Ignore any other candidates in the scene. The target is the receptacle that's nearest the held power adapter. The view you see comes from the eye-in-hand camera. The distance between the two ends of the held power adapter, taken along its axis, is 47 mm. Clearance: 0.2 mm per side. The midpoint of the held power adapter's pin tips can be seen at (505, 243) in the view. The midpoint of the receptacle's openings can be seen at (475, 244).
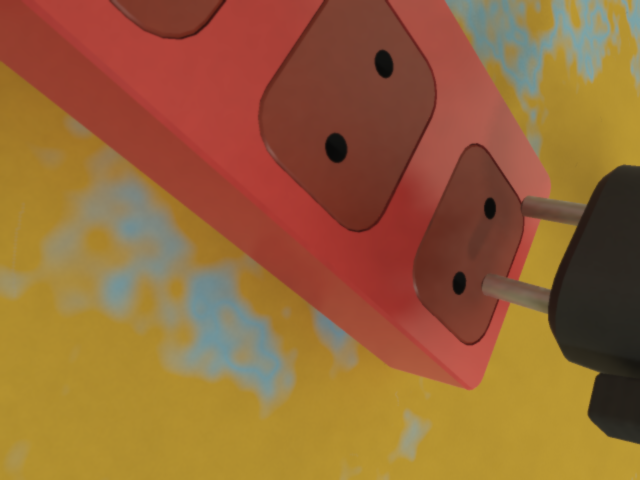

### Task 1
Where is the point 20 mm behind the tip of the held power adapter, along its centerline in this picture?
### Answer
(614, 268)
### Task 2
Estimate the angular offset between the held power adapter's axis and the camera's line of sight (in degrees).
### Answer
66°
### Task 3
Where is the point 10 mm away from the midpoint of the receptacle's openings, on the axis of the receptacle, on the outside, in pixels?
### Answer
(520, 246)
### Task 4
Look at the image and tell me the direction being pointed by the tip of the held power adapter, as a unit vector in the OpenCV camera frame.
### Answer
[-0.70, -0.21, 0.68]
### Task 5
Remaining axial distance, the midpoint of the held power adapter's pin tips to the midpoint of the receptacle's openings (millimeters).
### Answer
6.8 mm
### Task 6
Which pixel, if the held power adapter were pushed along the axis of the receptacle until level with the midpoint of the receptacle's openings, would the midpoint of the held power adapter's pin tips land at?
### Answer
(475, 242)
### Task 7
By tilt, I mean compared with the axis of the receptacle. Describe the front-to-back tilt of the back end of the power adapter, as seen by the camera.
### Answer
Leaning away from the camera
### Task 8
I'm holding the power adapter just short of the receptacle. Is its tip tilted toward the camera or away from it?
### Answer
Toward the camera.
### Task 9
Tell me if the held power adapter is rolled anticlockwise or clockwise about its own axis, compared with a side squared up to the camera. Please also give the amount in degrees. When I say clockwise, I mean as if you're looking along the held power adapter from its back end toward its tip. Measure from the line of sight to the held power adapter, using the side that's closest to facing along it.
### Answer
Clockwise, 27°
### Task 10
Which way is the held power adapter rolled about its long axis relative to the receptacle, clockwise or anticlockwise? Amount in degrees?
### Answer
Anticlockwise, 1°
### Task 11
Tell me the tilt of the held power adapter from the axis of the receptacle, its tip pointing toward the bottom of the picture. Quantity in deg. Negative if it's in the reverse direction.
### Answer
-10
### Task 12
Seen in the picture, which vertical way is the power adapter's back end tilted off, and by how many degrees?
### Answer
Down, 10°
